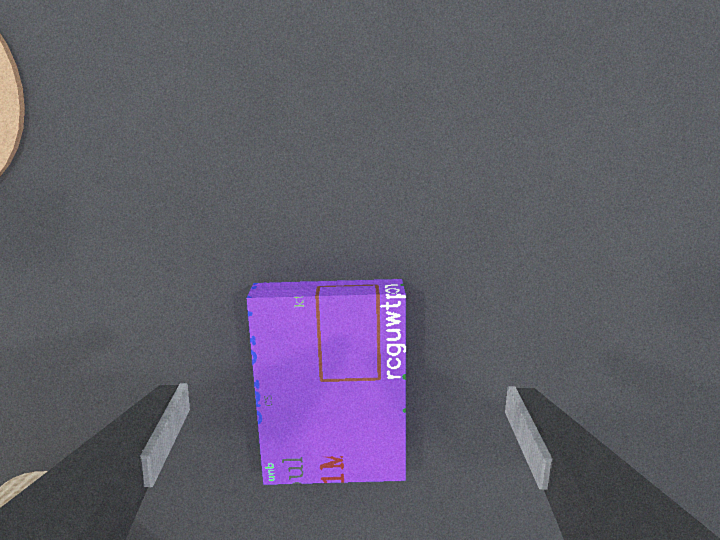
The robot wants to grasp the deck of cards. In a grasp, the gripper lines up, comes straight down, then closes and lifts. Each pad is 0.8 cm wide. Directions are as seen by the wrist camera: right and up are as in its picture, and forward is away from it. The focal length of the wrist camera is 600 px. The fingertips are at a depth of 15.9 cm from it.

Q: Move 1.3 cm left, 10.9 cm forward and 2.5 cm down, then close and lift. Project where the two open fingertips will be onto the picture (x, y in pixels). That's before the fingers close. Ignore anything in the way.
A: (228, 400) and (416, 402)

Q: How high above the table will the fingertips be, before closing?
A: 2.4 cm

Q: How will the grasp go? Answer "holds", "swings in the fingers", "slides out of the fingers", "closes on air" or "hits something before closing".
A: closes on air
